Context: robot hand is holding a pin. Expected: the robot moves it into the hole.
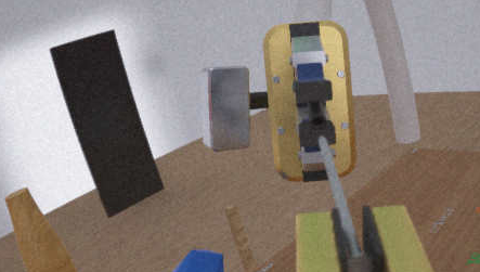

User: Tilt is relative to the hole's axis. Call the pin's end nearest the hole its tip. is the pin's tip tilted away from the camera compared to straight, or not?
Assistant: no

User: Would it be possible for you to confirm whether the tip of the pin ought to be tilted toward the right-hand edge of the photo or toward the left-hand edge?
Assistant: It ought to be tilted toward the right-hand edge.

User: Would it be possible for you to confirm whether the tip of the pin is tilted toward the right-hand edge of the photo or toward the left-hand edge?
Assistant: It is tilted toward the left-hand edge.
